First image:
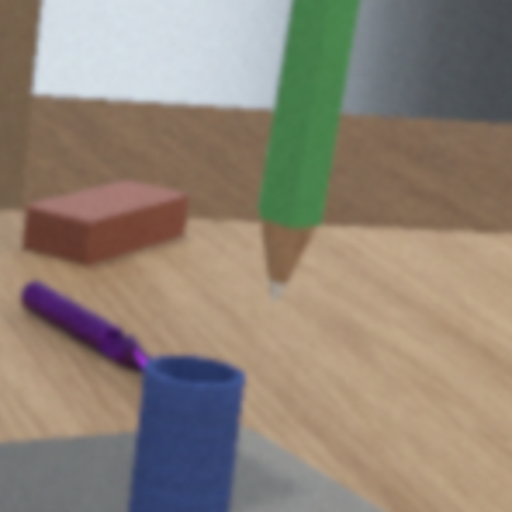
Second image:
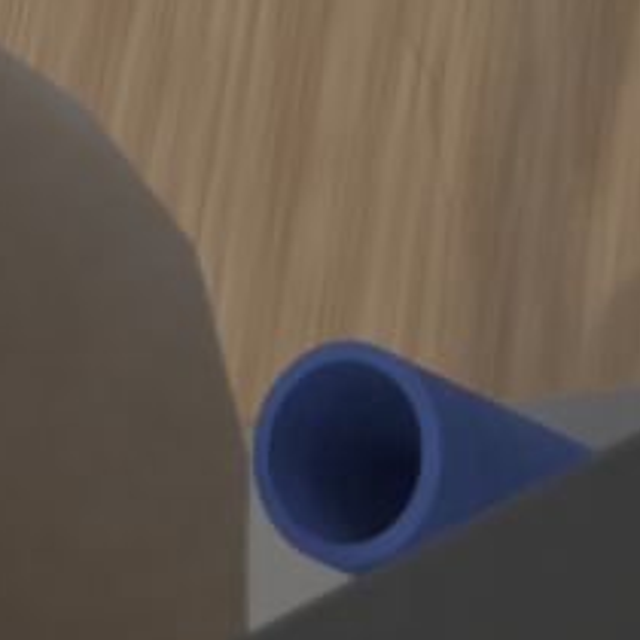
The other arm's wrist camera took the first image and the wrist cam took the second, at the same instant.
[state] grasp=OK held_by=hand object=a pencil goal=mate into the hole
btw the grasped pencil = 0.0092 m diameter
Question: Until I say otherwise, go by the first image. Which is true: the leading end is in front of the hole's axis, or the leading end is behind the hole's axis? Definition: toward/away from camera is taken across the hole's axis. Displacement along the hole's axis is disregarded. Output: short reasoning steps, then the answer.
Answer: The first image: leading end at (275, 300), hole at (195, 370)
The second image: leading end at (136, 257), hole at (342, 450)
Let g be the gap along the axis, d the offset away from the first image's camera, and s the offset to the right in the first image
s ≈ 9.3 mm
In the first image it looks 10.1 mm out along the axis: 0.96 g + 0.29 d - 0.01 s = 10.1
In the second image it looks -5.8 mm across the axis (down is positive): 0.99 d - 0.15 s = -5.8
Solving: g = 12.0 mm, d = -4.4 mm
=> In front

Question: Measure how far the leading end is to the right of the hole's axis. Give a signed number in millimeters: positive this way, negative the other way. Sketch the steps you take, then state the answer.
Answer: Leading end at (275, 300), hole at (195, 370)
Gap along the axis ≈ 12.0 mm
Pushed straight in, it lands at (264, 389)
Its miss has a component of 70.6 px to the right
Scale that way ≈ 7.61 px/mm
Offset = 70.6 / 7.61 = 9.3 mm
=> +9.3

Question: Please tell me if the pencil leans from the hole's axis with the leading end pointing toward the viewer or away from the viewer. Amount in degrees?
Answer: Away, 7 degrees

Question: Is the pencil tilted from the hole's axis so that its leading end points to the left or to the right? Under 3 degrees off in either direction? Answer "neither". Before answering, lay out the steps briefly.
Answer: Leading end at (275, 300)
30 mm back along its center line: (312, 78)
If it were straight, that would be at (303, 71)
The difference has a component of 9.1 px to the right
At about 7.91 px/mm, that's 9.1 / 7.91 = 1.2 mm
Its tail end leans asin(1.2 / 30) = 2° that way, so its leading end points to the left
=> neither

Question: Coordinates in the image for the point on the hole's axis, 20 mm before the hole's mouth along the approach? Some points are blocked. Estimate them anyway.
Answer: (212, 222)

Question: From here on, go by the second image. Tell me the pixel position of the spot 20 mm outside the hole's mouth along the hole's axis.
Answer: (107, 344)

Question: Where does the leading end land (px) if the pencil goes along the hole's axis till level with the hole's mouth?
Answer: (267, 319)

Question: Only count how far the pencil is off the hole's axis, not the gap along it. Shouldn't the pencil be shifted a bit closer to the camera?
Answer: Yes

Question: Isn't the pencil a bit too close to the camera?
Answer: No
